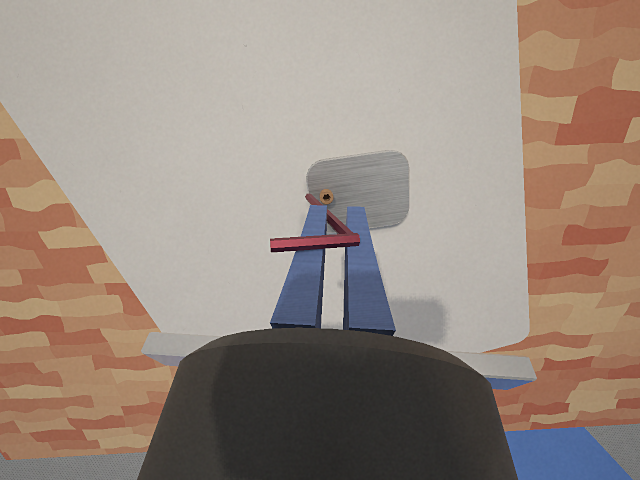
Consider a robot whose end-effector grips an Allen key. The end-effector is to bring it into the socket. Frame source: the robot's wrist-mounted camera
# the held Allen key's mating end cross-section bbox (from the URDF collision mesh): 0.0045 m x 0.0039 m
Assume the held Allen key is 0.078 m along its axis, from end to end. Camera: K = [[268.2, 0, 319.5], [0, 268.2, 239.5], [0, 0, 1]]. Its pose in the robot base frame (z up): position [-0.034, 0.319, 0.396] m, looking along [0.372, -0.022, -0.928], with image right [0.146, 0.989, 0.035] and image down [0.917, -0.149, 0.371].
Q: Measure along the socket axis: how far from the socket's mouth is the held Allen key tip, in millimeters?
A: Hard to tell from nearly end-on: about 0 to 8 mm. A look from the side would help.
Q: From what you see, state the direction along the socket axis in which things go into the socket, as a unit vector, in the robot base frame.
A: [0.00, 0.00, -1.00]
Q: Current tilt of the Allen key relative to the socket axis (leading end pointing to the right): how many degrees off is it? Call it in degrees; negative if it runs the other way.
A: -11
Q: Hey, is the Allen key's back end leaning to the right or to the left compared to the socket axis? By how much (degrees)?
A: 11 deg right
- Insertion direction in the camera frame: [-0.03, -0.37, 0.93]
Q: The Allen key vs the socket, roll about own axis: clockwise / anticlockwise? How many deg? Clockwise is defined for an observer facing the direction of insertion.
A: Unclear from this view: somewhere between 20 deg clockwise and 12 deg anticlockwise. A closer look or another angle would help.
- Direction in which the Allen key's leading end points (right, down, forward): [-0.23, -0.34, 0.91]
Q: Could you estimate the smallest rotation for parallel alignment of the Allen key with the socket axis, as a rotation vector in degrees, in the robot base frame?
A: [11, 0, 0]
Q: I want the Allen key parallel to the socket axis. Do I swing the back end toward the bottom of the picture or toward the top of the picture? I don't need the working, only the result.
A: Down
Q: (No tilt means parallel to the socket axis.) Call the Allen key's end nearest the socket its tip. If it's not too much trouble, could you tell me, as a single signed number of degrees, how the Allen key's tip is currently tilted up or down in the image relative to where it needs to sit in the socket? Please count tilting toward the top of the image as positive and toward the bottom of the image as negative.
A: -2°
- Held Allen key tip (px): (308, 196)
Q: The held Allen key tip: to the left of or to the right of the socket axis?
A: Left
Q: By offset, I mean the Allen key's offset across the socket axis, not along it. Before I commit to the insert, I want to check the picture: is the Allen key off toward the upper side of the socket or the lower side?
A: It's off toward the upper side in the picture.
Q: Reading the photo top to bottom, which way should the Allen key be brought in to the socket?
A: Toward the bottom
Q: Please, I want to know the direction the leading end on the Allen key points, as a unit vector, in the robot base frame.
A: [0.00, -0.20, -0.98]
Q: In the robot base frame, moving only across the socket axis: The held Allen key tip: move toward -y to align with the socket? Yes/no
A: No
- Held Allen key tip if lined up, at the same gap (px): (326, 198)
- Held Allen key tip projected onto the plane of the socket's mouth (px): (308, 196)
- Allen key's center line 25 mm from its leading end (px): (317, 206)
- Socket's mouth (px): (326, 197)
